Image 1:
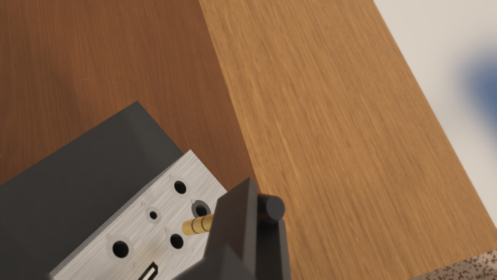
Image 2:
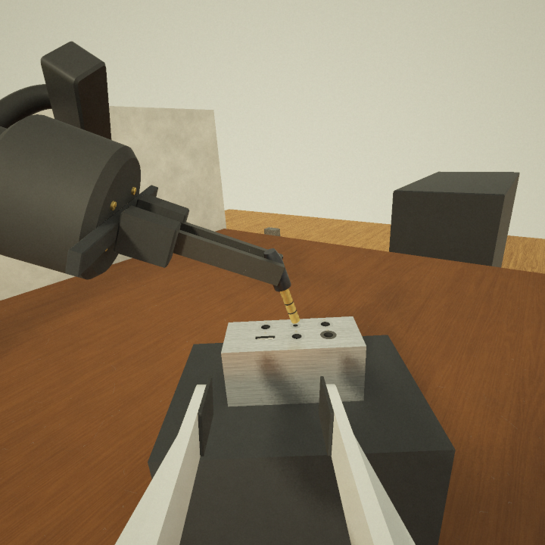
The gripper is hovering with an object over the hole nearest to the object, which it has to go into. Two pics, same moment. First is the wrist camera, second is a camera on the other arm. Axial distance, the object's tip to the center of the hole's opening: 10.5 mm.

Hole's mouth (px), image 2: [296, 336]
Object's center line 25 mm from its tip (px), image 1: [220, 220]
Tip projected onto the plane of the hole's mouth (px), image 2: [296, 334]
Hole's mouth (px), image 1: [176, 241]
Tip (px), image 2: [296, 321]
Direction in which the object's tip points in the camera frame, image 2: [0.32, 0.84, 0.43]

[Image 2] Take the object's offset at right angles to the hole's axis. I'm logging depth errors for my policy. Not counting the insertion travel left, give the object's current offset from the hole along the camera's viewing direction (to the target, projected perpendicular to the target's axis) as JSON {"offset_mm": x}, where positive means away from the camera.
{"offset_mm": 2.4}

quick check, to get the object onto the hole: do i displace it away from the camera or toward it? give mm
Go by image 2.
toward the camera, 2.4 mm
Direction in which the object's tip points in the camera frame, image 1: [-0.60, 0.27, 0.76]

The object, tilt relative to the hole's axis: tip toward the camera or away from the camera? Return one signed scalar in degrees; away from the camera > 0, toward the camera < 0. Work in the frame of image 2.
7

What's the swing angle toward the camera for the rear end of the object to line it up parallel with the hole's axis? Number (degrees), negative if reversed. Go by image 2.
-7
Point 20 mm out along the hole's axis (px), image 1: [205, 223]
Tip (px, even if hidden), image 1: [187, 228]

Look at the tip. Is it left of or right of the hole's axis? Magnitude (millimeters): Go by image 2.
0.2 mm left
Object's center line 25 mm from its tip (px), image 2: [285, 292]
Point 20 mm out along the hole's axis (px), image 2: [295, 311]

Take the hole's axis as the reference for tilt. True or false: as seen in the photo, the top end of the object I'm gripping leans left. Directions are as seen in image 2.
True

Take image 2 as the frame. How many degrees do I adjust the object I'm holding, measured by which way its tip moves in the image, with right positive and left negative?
-15°
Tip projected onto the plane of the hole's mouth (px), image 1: [173, 237]

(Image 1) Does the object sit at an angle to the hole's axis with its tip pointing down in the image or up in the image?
Up

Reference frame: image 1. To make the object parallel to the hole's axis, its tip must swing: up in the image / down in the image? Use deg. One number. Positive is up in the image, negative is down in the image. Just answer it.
-10
